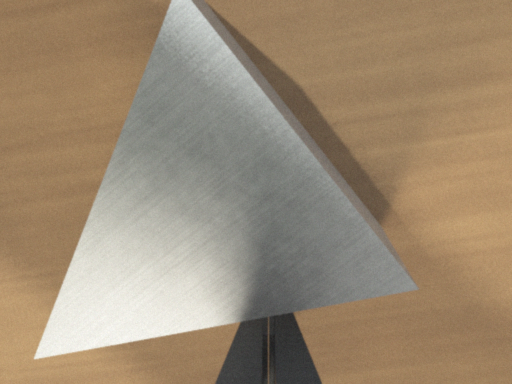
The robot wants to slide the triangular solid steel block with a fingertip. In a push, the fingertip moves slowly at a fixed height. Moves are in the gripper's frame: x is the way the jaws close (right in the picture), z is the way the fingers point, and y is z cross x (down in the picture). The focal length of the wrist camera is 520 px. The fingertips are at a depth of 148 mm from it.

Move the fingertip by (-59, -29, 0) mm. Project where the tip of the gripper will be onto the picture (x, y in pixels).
(50, 221)

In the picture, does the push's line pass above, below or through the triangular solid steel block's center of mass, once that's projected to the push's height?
Below it

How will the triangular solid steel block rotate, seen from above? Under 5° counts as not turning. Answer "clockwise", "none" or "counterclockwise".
clockwise

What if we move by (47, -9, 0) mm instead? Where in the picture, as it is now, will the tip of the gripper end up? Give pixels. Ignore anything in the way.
(438, 293)

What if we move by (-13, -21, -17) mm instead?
(216, 278)
